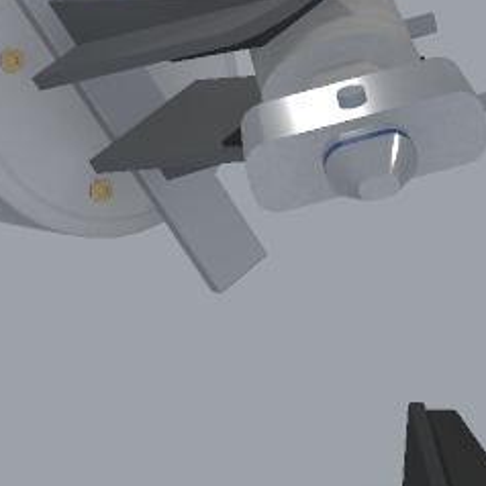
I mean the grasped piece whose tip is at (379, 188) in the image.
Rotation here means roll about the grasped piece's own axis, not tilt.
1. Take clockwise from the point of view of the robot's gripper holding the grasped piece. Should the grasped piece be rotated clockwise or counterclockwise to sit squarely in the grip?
clockwise
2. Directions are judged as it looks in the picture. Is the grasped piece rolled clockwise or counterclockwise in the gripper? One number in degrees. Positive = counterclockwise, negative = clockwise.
-16
